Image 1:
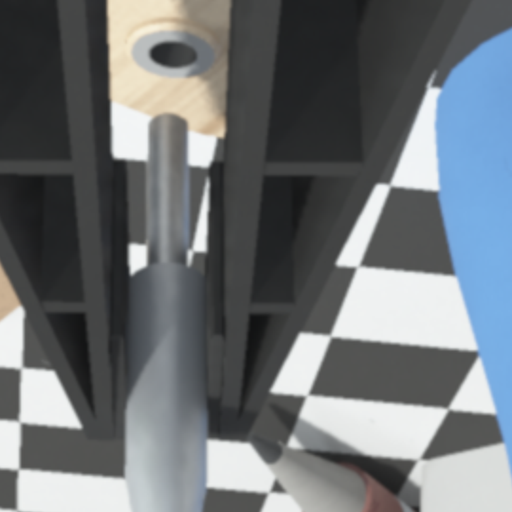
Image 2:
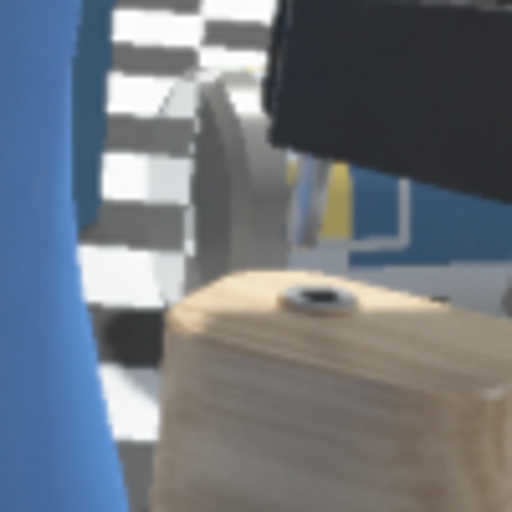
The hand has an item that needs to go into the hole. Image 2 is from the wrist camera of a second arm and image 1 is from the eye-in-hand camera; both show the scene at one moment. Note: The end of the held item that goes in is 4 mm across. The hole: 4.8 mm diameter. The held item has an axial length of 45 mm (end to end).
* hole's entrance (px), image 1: (173, 54)
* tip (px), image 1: (168, 120)
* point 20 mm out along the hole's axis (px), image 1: (158, 238)
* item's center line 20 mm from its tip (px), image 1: (167, 301)
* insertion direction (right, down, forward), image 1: [0.07, -0.93, 0.36]
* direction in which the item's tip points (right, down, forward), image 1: [0.00, -0.91, 0.42]
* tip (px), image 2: (300, 244)
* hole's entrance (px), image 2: (319, 295)
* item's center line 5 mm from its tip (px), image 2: (307, 203)
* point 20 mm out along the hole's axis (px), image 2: (336, 123)
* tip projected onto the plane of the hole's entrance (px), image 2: (295, 293)
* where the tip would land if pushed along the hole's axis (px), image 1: (172, 69)
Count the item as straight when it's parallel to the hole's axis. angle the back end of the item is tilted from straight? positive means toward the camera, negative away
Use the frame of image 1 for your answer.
+4°
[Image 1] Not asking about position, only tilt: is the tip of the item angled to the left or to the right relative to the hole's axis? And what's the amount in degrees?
left, 3°
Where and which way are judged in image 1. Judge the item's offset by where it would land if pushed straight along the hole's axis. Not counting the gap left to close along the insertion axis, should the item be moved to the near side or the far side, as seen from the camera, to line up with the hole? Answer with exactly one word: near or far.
near
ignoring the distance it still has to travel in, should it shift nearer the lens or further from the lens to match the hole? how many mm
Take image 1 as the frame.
nearer the lens, 3 mm
